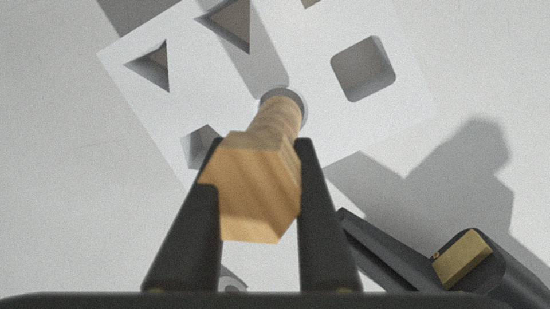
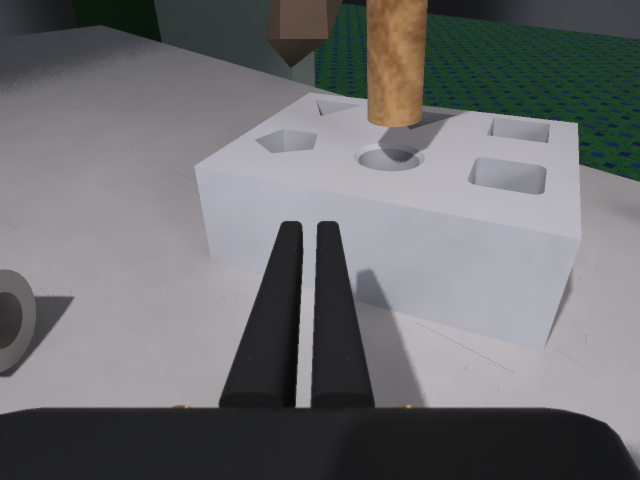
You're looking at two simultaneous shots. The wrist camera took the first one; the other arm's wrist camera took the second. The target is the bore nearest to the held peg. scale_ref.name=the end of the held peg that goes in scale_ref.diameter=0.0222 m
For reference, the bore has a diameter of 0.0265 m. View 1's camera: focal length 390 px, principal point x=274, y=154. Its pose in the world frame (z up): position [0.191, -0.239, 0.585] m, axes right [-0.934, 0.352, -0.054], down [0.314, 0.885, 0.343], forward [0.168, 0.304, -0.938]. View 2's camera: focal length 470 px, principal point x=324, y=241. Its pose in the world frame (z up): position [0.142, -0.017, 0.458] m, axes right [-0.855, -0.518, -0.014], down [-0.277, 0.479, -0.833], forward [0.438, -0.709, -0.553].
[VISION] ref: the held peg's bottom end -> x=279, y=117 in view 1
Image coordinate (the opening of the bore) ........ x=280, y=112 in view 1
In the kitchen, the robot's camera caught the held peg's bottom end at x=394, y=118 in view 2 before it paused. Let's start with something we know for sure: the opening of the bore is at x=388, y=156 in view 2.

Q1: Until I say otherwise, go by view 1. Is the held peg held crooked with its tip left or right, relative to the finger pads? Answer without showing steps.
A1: Right

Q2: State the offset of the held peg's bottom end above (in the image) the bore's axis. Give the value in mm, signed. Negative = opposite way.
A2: 1.4

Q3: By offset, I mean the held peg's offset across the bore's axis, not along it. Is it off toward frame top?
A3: Yes
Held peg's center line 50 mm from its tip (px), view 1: x=266, y=150
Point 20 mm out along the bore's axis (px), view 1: x=279, y=121
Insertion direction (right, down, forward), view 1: [0.05, -0.34, 0.94]
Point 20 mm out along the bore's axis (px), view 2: x=392, y=110
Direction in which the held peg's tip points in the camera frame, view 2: [0.05, 0.85, 0.52]
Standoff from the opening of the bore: 16.4 mm
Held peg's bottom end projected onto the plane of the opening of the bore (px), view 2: x=391, y=155
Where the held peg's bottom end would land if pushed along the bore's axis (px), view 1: x=281, y=109
